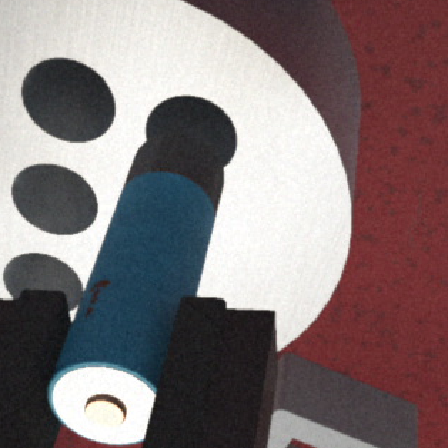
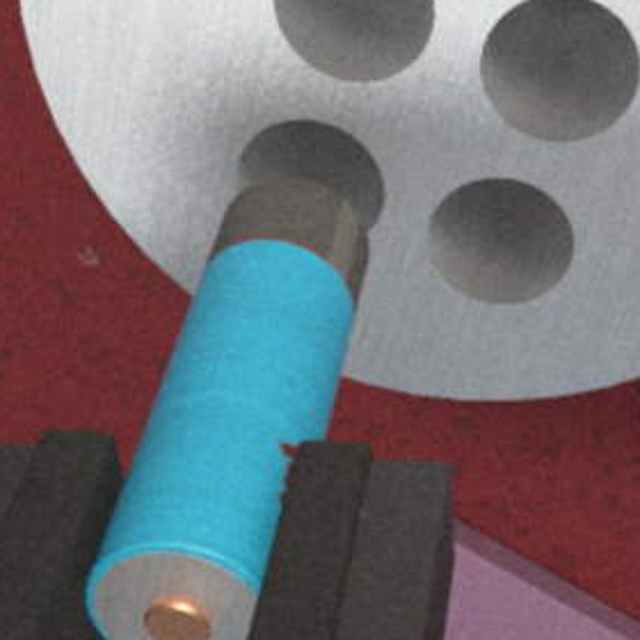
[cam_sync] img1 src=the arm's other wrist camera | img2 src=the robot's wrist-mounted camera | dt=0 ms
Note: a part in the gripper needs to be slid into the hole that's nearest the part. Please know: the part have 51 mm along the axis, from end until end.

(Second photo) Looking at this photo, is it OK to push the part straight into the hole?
Yes. It's lined up and straight, so guide it straight in.
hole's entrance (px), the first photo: (191, 137)
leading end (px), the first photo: (179, 172)
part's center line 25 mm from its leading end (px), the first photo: (147, 273)
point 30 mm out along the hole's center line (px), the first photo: (156, 252)
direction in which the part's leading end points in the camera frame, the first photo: [0.09, -0.68, 0.72]
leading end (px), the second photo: (296, 240)
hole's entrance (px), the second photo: (310, 187)
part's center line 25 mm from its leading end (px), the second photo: (245, 404)
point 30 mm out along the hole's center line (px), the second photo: (253, 367)
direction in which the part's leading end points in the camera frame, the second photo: [0.09, -0.68, 0.72]
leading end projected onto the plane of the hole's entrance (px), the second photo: (313, 186)
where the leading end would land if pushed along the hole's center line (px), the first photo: (189, 137)
